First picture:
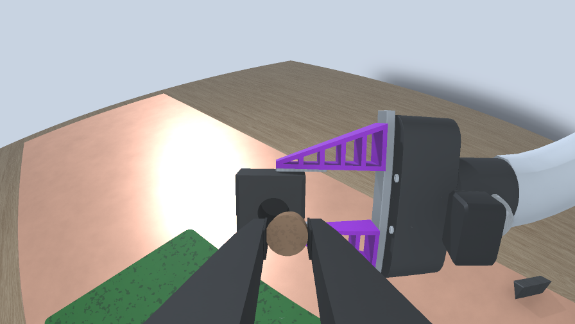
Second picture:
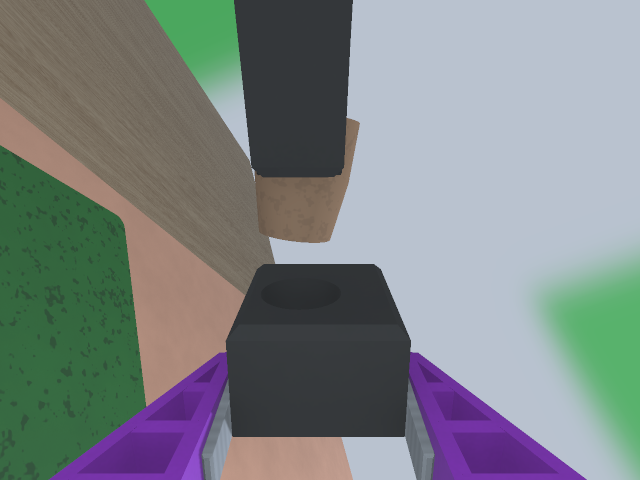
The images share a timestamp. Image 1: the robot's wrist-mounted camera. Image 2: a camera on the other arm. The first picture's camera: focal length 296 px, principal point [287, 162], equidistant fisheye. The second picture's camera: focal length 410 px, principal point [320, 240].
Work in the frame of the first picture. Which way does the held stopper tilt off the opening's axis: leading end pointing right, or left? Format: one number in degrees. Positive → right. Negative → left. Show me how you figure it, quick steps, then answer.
Leading end at [290, 224]
20 mm back along its center line: [287, 234]
If it were straight, that would be at [291, 239]
The difference has a component of 4.2 px left
At about 2.11 px/mm, that's 4.2 / 2.11 = 2.0 mm
Its rear end leans asin(2.0 / 20) = 6° that way, so its leading end points right
So: 6
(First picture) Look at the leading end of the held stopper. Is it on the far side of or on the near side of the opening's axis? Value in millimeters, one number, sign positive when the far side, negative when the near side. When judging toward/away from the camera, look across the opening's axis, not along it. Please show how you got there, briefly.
The first picture: leading end at [290, 224], opening at [273, 213]
The second picture: leading end at [294, 234], opening at [301, 292]
Let g be the gap along the axis, d the offset away from the first picture's camera, and s the offset to the right in the first picture
s ≈ 10.0 mm
In the first picture it looks 4.8 mm out along the axis: 0.32 g + 0.94 d - 0.08 s = 4.8
In the second picture it looks 11.6 mm out along the axis: 0.92 g + 0.04 d - 0.39 s = 11.6
Solving: g = 16.8 mm, d = 0.2 mm
So: 0.2
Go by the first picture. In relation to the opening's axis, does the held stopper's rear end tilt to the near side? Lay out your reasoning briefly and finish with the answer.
Leading end at [290, 224]
20 mm back along its center line: [287, 234]
If it were straight, that would be at [291, 239]
The difference has a component of 4.8 px to the near side
At about 1.92 px/mm, that's 4.8 / 1.92 = 2.5 mm
Its rear end leans asin(2.5 / 20) = 7° that way, so its leading end points to the far side
So: Yes
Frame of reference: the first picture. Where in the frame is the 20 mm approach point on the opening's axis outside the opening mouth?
[271, 225]
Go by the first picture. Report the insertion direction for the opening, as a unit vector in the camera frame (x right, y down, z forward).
[0.00, -0.15, 0.99]
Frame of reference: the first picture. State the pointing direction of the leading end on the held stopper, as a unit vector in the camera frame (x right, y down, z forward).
[0.09, -0.02, 1.00]
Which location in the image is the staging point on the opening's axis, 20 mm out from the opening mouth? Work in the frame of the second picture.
[299, 209]
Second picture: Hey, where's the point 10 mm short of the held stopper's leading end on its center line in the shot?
[300, 185]
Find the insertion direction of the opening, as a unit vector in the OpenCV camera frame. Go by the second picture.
[0.00, 0.96, 0.27]
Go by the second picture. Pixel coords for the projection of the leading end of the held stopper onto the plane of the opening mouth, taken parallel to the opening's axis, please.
[296, 310]
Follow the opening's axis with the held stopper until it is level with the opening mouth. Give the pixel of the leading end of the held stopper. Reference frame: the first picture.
[290, 214]
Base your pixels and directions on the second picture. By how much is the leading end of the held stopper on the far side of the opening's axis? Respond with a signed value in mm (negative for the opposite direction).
-9.9
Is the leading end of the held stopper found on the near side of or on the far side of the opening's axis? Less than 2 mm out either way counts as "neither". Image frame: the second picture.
Near side
